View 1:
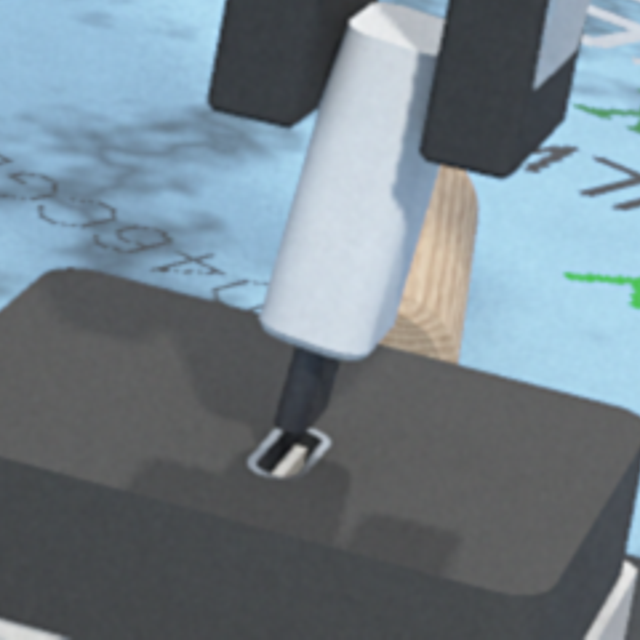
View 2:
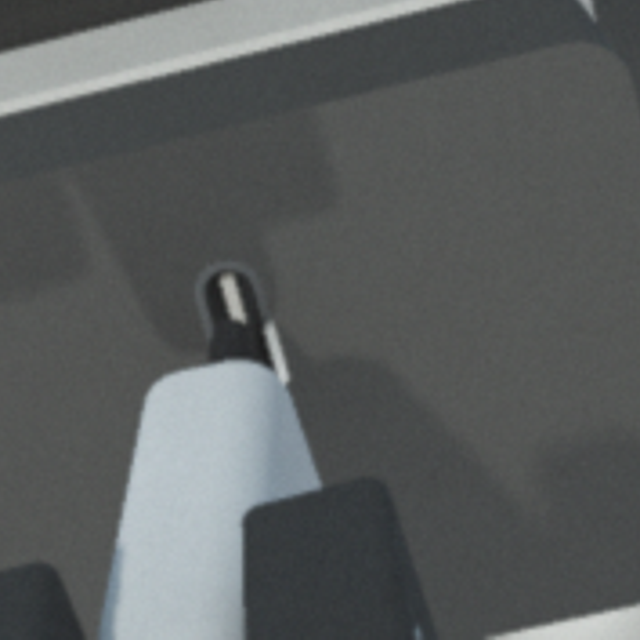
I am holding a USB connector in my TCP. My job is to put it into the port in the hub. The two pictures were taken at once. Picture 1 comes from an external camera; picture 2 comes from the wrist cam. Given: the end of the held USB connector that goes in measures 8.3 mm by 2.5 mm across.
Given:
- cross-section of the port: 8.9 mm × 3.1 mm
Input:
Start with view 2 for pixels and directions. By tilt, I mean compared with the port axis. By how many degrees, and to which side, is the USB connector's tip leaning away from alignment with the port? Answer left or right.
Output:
4 degrees, right
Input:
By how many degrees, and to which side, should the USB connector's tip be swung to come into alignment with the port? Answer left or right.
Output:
4 degrees, left
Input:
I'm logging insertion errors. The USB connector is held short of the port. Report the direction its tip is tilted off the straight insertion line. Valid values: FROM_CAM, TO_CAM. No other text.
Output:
TO_CAM
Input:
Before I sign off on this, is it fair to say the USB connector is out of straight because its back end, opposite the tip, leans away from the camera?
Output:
Yes
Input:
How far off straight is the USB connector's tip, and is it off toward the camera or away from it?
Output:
6°, toward the camera
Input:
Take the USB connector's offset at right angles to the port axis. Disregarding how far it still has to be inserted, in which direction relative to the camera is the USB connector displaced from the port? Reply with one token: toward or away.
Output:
away
